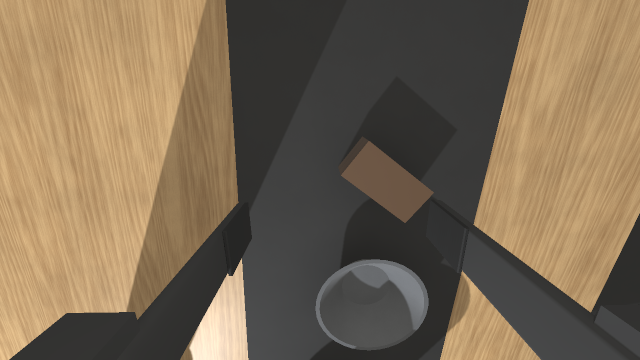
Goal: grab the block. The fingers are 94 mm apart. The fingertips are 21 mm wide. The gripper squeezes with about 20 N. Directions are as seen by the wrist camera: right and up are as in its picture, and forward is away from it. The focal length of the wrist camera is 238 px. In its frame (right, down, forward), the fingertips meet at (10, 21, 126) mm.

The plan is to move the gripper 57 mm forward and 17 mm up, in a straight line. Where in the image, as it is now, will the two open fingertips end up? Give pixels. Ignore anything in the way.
(271, 185) and (394, 184)

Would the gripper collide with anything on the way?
Yes
